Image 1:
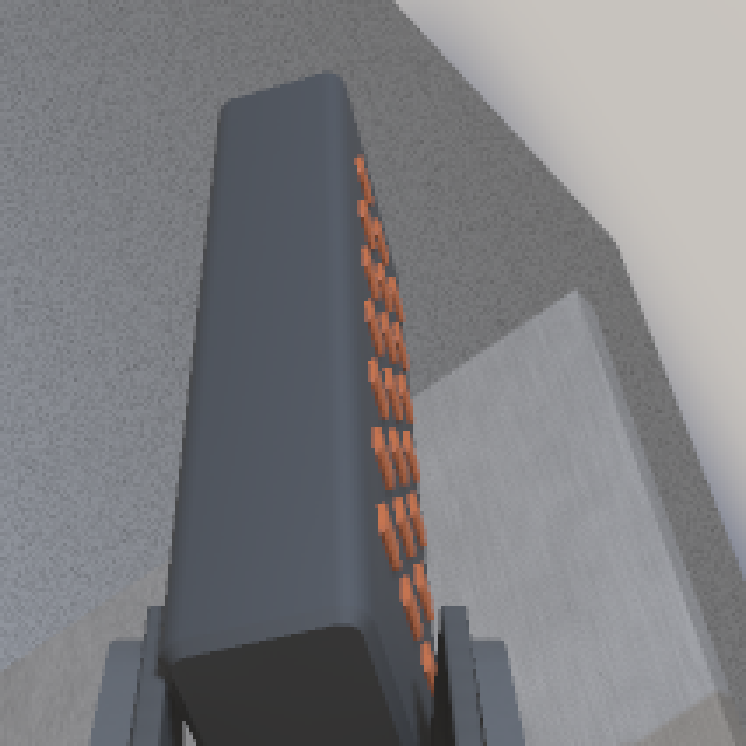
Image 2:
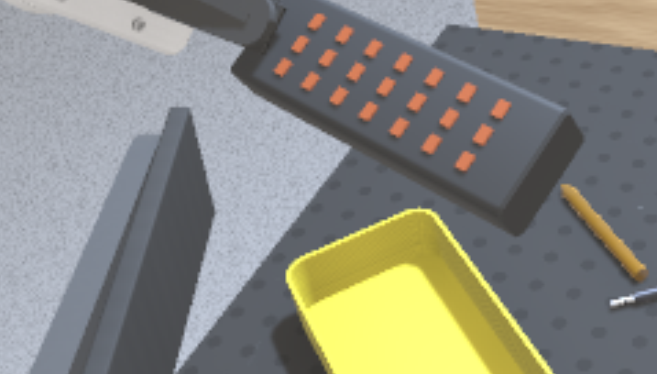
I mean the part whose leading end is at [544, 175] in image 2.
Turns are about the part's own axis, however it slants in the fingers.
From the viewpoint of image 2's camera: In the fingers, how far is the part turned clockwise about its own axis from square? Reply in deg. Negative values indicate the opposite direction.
16

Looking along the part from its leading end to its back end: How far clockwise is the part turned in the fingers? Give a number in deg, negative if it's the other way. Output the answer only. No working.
16

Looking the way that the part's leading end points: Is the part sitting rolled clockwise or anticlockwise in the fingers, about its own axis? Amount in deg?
anticlockwise, 16 deg

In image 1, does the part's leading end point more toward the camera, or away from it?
away
